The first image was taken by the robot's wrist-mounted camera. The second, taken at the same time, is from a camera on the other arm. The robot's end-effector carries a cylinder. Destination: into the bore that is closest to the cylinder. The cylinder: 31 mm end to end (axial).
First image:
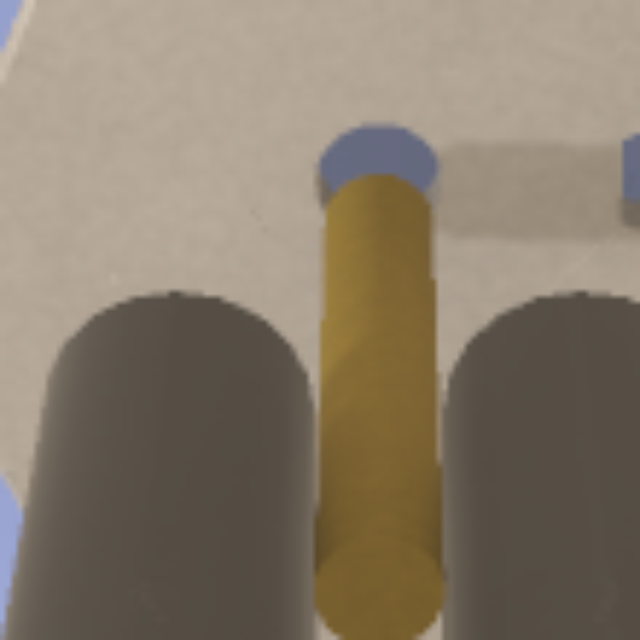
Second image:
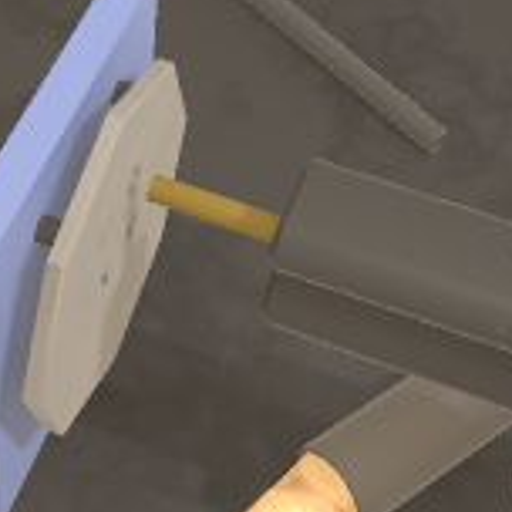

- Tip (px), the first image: (378, 222)
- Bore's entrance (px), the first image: (378, 181)
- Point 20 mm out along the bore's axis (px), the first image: (377, 390)
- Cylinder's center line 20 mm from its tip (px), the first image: (378, 441)
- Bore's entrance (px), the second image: (134, 179)
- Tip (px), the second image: (151, 187)
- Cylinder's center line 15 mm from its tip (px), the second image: (231, 214)
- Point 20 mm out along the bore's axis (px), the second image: (241, 215)
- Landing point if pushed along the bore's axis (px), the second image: (133, 181)
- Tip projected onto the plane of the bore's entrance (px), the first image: (378, 189)
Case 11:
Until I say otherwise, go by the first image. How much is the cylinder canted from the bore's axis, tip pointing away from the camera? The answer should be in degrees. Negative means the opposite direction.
0
